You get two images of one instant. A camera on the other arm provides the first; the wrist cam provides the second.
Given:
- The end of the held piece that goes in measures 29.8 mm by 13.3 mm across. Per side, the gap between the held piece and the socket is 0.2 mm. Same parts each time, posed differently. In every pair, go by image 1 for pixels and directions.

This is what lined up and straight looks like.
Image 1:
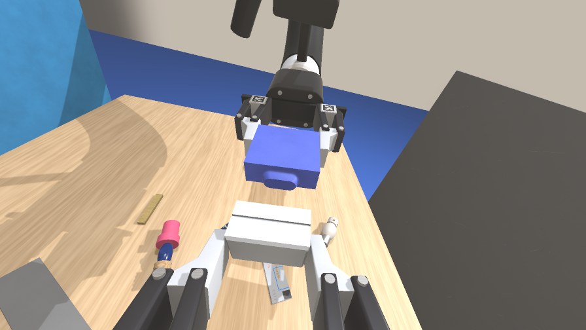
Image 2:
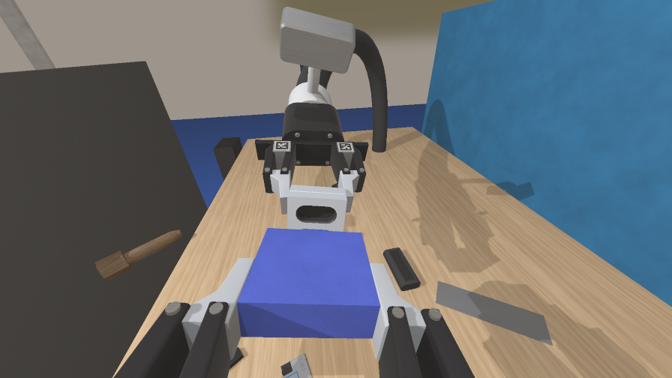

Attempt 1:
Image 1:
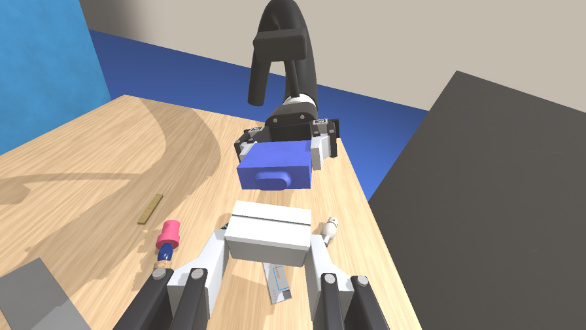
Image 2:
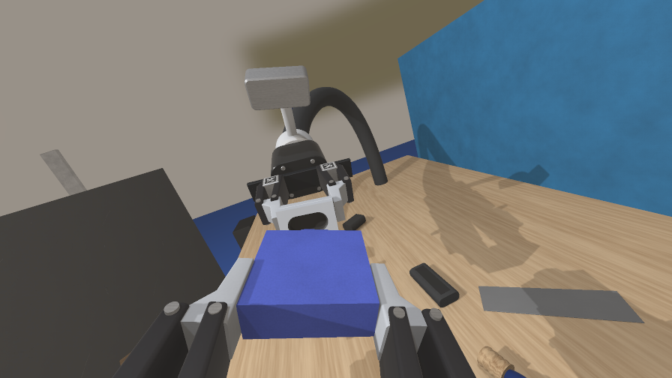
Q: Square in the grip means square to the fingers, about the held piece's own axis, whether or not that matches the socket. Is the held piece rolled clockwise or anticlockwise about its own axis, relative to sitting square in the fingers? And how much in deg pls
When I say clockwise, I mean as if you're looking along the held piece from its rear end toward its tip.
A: 3° anticlockwise
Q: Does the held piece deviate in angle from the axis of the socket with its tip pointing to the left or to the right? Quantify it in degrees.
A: 5° left
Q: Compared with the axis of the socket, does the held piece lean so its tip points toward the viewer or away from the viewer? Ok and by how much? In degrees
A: 14° toward
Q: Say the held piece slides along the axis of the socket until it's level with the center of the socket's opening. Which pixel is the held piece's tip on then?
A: (263, 217)
